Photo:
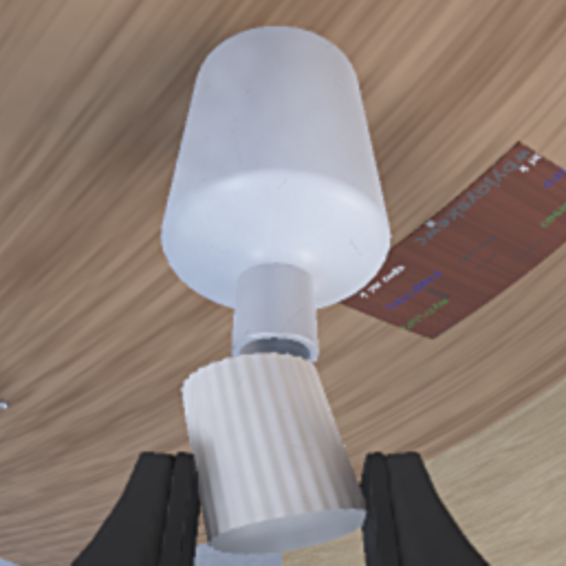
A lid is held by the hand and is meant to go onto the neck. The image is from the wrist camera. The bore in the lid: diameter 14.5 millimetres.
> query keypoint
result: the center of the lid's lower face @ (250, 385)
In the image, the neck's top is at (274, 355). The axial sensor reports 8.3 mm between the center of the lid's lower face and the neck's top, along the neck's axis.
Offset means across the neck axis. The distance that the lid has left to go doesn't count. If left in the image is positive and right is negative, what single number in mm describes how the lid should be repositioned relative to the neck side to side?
-4 mm
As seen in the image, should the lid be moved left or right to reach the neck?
Right
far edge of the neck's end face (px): (273, 374)
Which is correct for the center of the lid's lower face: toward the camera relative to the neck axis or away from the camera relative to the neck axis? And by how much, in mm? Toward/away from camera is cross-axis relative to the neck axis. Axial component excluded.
toward, 3 mm
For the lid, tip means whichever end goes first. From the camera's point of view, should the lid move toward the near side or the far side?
Toward the far side.
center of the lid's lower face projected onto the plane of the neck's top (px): (252, 345)
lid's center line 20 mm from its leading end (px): (279, 494)
